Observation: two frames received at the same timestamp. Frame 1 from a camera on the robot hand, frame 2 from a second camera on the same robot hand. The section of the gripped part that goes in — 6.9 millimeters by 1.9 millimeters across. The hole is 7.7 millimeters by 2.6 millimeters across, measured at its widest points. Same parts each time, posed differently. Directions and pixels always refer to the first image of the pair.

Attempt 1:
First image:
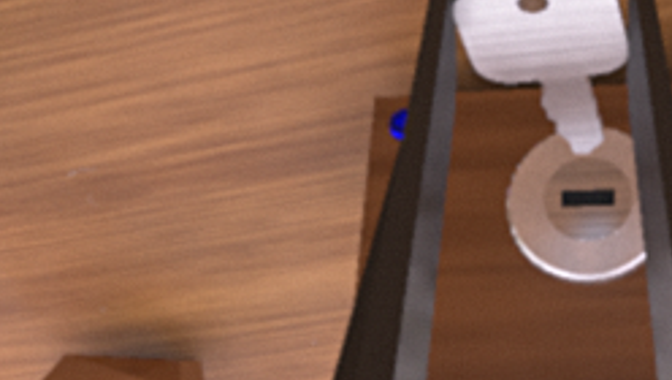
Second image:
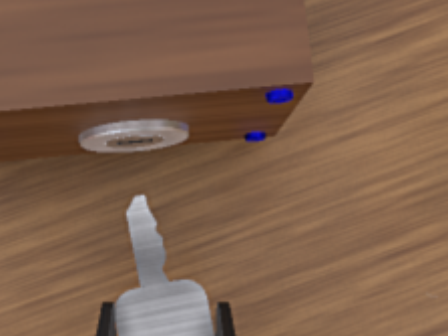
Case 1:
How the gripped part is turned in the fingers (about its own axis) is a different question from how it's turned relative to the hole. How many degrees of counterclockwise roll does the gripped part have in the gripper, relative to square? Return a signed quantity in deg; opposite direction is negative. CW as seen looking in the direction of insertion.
-0.5
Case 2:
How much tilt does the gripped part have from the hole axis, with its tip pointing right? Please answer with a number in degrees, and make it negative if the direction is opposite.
5.2
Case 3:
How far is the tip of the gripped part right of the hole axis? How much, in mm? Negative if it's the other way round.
0
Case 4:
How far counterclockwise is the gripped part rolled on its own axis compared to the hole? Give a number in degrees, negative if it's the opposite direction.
0.0
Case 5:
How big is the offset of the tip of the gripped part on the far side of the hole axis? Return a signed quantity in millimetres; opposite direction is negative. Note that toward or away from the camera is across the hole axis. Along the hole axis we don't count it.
2
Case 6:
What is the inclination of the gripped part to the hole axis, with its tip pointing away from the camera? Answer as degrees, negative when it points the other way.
-3.1
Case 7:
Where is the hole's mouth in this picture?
(588, 198)
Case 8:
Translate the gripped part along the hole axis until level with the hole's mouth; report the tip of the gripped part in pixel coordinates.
(588, 187)

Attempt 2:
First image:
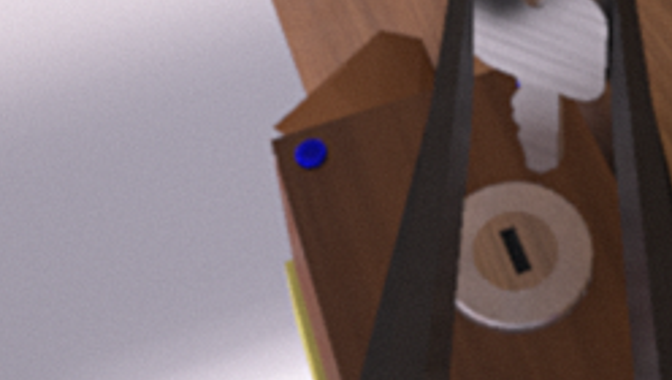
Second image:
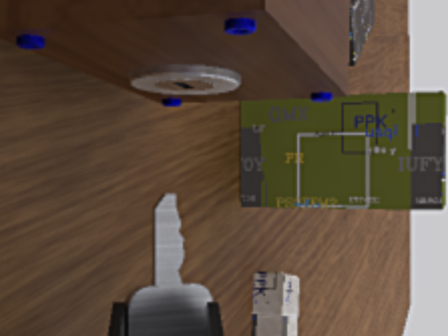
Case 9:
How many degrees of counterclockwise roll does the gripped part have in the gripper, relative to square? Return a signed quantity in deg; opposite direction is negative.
-26.3
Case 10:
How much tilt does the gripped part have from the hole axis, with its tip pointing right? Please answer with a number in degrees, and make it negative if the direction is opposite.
1.6
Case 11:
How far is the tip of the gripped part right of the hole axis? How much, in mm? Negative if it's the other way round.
3
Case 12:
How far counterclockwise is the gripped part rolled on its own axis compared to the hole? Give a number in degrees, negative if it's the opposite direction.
41.4
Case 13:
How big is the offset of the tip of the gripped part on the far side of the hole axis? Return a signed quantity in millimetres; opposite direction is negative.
0
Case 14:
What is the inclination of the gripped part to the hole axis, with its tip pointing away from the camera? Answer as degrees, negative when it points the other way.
-2.9
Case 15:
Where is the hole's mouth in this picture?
(515, 250)
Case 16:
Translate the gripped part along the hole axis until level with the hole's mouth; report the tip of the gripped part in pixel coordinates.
(533, 252)

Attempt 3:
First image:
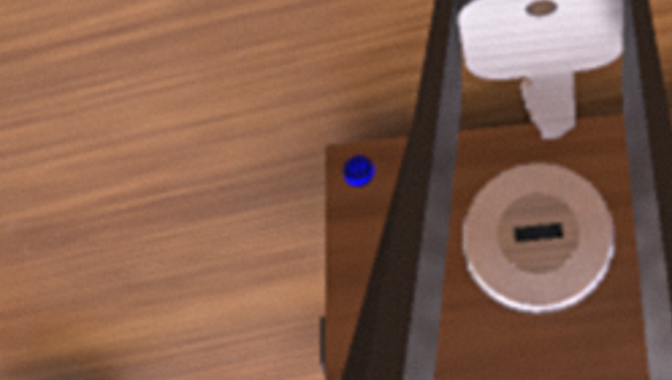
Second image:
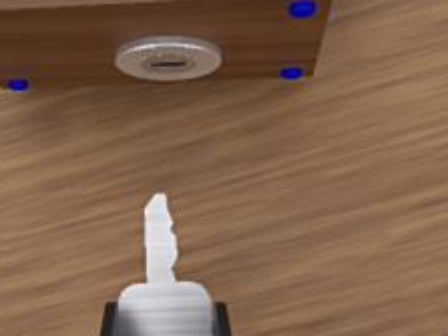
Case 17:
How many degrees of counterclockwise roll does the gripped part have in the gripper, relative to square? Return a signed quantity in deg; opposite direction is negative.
6.1
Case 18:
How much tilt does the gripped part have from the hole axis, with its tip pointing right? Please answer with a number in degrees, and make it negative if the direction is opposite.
1.7
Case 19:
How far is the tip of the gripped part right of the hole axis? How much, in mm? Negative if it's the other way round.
2
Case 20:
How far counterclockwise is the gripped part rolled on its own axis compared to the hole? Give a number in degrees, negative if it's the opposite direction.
0.0
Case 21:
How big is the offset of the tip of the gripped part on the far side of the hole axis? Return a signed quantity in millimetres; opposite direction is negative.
2
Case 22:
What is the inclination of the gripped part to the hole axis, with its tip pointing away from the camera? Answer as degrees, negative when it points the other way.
0.4
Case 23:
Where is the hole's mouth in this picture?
(538, 232)
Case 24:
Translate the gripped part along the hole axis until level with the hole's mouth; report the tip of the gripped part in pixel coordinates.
(550, 218)

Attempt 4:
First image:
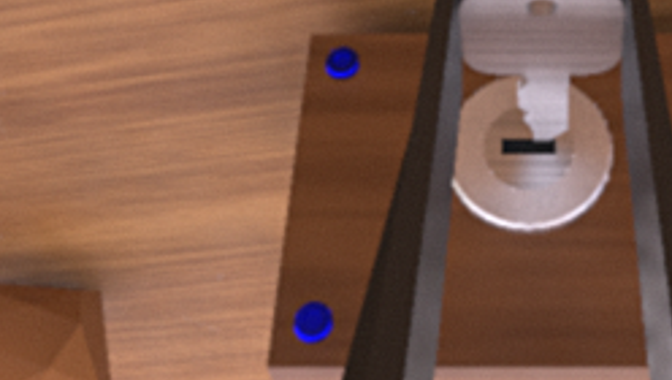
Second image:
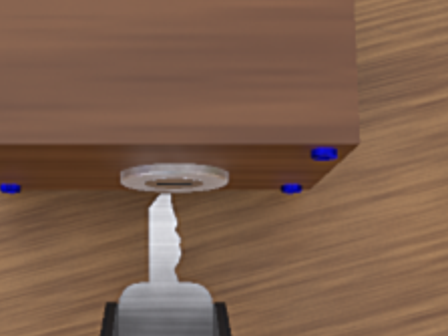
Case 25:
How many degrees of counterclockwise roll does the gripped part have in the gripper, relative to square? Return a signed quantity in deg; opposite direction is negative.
0.0
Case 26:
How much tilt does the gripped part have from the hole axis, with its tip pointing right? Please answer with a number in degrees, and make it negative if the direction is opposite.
0.0
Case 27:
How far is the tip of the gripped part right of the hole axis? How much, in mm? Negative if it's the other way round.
2
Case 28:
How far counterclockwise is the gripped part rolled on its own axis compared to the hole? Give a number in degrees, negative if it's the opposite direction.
0.0
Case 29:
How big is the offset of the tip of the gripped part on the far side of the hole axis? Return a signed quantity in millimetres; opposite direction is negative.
1
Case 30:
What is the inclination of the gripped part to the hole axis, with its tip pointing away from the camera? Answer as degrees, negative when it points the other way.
0.0
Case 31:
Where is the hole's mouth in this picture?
(528, 146)
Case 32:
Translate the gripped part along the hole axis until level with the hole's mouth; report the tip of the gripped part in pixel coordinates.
(541, 141)
